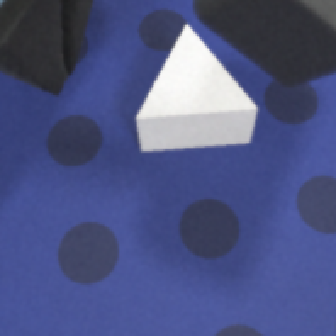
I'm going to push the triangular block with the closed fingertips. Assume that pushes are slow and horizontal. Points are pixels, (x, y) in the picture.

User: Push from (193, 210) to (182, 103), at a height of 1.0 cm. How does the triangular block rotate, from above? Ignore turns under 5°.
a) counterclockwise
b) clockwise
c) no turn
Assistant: b
